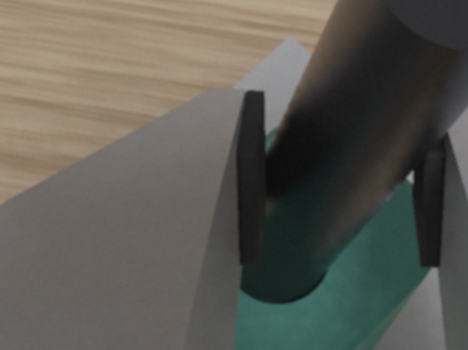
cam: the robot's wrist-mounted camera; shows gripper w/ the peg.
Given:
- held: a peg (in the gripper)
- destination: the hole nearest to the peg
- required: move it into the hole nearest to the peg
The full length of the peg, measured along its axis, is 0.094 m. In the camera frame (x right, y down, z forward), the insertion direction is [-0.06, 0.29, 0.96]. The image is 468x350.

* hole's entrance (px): x=277, y=251
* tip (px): x=276, y=250
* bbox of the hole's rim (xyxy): [224, 200, 330, 304]
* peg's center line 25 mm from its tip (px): x=305, y=205
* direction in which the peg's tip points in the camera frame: [-0.17, 0.28, 0.94]
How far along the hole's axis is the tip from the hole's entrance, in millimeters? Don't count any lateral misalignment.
Unclear from nearly end-on: about 0 to 11 mm. A side view would settle it.
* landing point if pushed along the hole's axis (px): x=276, y=252
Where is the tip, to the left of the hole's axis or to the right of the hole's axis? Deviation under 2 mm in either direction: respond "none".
none
